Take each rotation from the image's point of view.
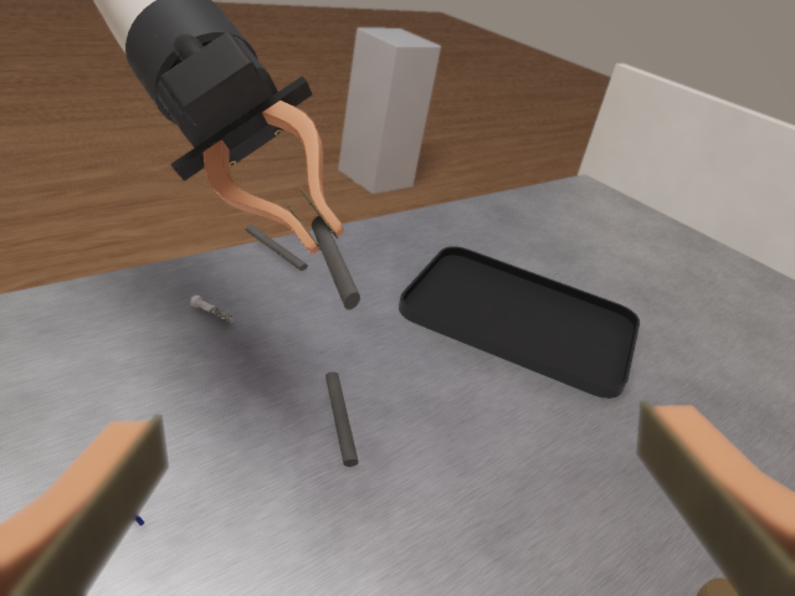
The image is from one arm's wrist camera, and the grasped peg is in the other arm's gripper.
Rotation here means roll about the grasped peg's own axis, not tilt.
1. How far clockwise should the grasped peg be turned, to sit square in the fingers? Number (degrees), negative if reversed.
31.4

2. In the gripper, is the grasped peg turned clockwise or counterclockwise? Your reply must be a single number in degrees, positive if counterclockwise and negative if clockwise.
31.4
